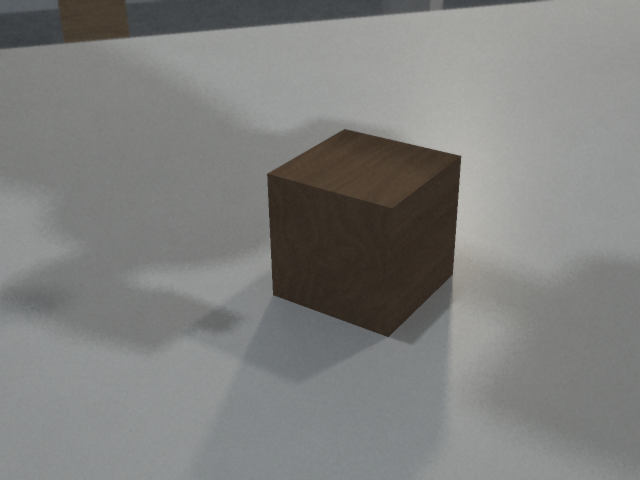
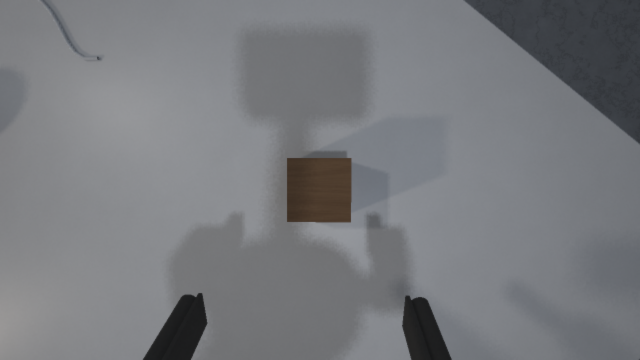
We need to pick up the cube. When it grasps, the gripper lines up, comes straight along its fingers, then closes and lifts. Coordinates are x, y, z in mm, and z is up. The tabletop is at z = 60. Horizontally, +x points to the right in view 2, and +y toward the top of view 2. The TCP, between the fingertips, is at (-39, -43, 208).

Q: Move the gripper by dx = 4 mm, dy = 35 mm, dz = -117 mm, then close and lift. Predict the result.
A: It's held firmly, and lifts cleanly.

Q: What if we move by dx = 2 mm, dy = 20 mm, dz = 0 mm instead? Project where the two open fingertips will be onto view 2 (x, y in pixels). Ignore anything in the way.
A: (209, 260) and (408, 262)

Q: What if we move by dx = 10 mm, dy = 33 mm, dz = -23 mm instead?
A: (244, 220) and (413, 221)
